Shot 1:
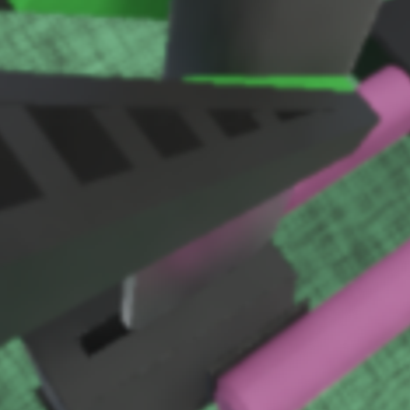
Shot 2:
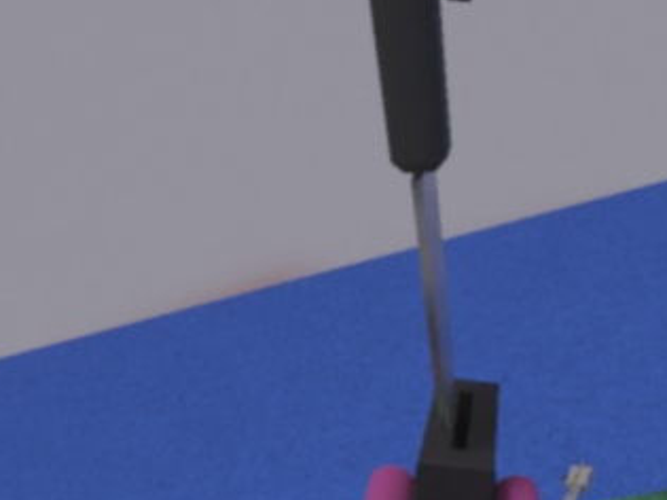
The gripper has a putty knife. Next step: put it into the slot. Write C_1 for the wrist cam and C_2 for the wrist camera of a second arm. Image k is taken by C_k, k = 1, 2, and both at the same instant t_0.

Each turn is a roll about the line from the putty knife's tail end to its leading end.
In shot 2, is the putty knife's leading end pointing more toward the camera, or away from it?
away
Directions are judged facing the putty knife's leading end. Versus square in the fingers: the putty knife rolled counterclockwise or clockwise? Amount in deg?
0°
